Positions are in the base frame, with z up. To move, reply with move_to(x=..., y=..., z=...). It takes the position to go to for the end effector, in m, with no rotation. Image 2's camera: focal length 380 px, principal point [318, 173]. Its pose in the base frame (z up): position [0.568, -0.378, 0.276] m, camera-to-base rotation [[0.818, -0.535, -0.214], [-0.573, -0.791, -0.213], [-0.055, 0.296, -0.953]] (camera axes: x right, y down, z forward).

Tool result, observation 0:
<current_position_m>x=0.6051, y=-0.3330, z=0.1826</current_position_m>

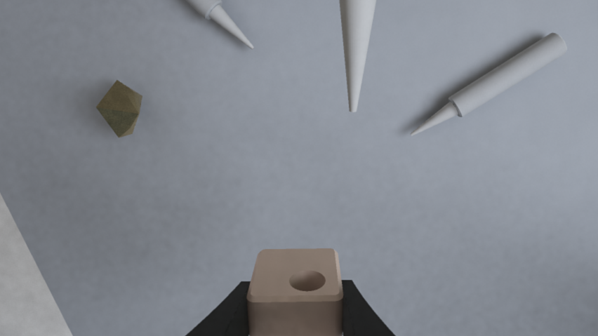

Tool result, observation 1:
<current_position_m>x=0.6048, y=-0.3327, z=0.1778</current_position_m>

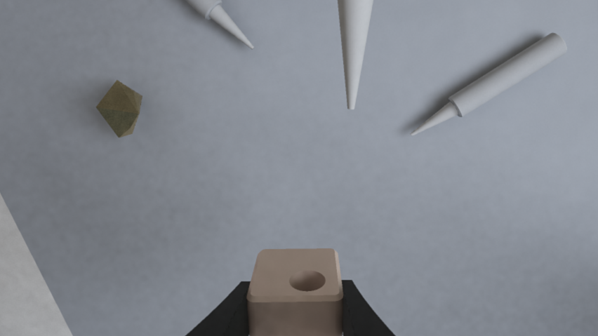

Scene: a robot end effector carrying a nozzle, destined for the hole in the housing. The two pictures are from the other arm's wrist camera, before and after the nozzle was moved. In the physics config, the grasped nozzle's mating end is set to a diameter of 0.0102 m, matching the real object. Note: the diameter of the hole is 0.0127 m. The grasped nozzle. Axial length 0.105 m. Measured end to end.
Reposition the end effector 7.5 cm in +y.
move_to(x=0.6048, y=-0.2577, z=0.1778)

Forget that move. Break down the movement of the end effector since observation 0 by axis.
x=-0.0003, y=0.0003, z=-0.0048

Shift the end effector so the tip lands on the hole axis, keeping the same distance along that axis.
move_to(x=0.5936, y=-0.3249, z=0.1752)
